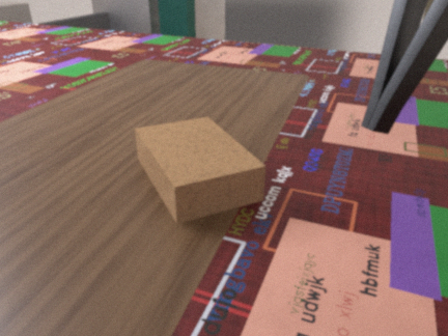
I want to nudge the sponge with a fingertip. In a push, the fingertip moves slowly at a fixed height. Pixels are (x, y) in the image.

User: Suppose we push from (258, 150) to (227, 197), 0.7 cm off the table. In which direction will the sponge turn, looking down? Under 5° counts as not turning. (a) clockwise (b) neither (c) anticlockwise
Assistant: a
